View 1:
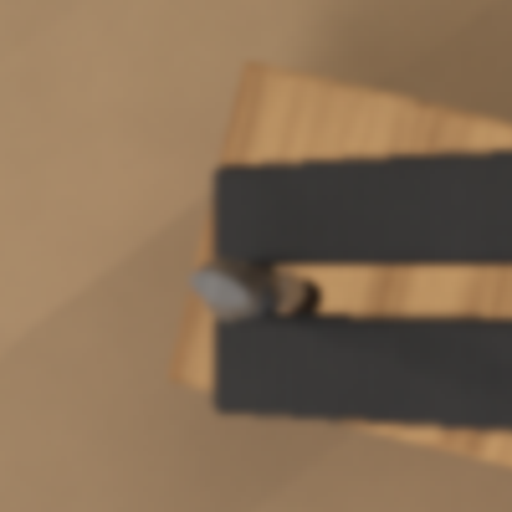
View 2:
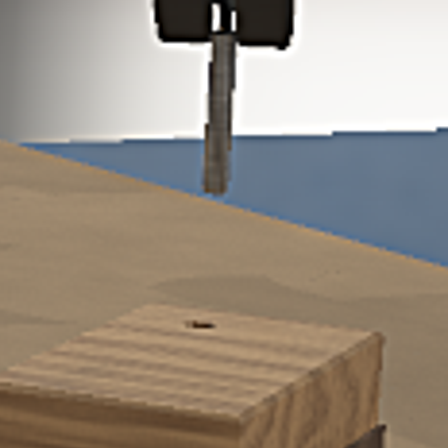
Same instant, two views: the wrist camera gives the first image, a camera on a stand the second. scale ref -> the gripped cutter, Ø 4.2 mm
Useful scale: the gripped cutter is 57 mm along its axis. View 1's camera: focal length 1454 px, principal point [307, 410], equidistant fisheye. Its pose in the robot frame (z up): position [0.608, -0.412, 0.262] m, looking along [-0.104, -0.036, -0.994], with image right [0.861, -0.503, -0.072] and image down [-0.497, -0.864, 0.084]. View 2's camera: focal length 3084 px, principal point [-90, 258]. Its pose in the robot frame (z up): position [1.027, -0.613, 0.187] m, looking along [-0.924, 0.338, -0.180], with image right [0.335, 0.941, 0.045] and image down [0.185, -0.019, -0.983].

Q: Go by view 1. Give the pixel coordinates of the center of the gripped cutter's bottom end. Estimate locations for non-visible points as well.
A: [284, 289]
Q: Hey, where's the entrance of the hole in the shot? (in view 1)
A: [304, 297]
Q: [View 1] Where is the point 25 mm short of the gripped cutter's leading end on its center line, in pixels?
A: [262, 289]
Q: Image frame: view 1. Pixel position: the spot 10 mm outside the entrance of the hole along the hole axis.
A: [297, 298]
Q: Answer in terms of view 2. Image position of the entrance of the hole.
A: [200, 324]
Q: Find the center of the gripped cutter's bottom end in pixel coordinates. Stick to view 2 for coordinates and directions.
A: [214, 192]
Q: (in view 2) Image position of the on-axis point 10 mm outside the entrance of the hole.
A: [203, 262]
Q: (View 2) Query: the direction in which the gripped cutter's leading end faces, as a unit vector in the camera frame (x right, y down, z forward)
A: [-0.04, 0.98, 0.19]
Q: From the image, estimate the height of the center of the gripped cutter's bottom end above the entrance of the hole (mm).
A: 21.1
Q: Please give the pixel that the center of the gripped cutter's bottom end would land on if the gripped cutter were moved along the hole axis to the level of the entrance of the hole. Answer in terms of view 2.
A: [206, 324]
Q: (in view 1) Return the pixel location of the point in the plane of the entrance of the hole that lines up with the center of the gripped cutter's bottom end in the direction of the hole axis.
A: [300, 289]
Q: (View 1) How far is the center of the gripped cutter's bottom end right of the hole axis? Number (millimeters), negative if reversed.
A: -0.5
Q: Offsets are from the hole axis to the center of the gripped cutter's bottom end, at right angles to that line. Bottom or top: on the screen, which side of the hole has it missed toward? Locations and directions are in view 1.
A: top
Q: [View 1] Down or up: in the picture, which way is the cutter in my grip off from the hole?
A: up
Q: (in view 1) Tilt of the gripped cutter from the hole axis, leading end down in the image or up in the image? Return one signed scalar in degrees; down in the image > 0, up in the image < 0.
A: 0
